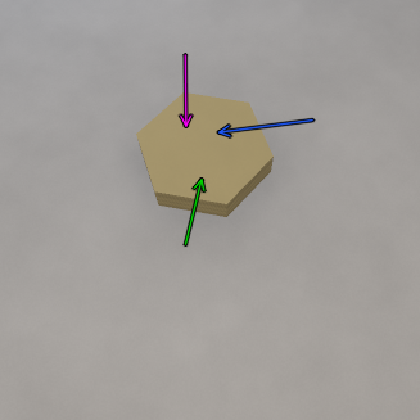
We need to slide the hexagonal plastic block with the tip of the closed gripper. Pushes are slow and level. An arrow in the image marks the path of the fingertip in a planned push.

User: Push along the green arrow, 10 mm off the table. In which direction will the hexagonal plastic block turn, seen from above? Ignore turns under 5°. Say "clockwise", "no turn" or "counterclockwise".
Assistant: no turn
